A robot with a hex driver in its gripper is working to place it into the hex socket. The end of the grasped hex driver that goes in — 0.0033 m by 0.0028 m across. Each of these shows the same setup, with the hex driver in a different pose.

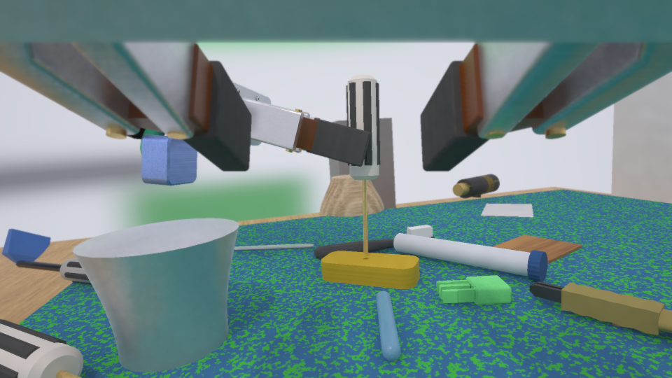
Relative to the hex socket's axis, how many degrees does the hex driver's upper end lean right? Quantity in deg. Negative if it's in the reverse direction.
+2.1
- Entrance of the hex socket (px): (365,258)

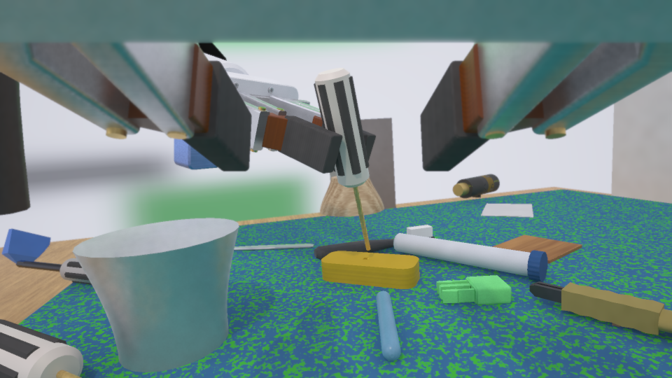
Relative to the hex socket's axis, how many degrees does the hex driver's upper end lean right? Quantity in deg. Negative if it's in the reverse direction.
-7.2
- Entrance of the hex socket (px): (365,258)

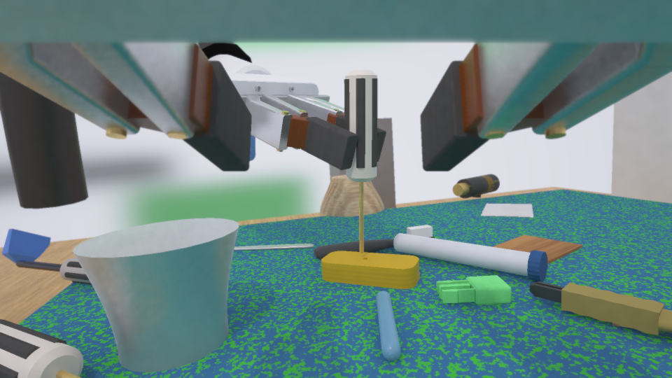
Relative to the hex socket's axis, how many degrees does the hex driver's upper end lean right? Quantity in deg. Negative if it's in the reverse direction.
+3.1
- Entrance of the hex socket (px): (365,258)

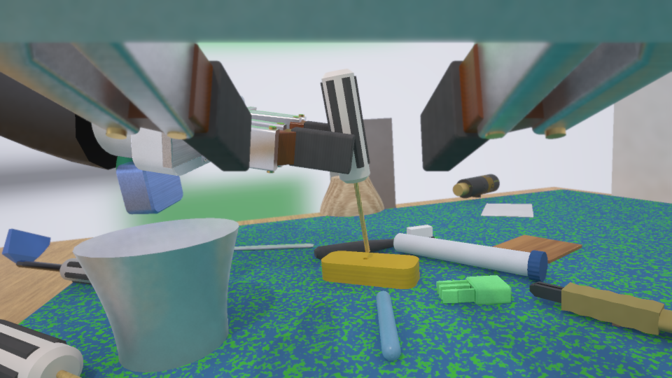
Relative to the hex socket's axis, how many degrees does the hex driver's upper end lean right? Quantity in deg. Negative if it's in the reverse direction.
-5.9
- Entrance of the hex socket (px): (365,258)

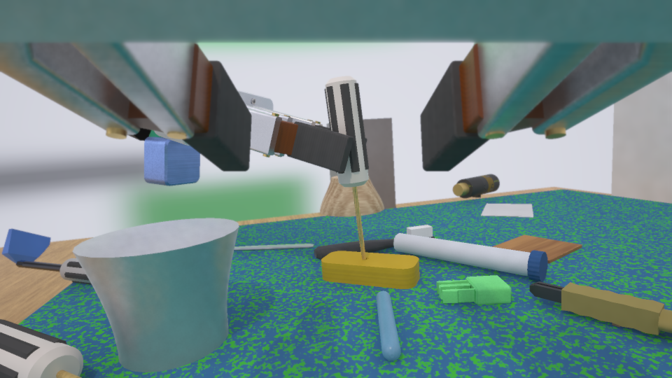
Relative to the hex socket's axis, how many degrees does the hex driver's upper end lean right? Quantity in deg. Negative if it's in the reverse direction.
-3.9
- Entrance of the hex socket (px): (365,258)
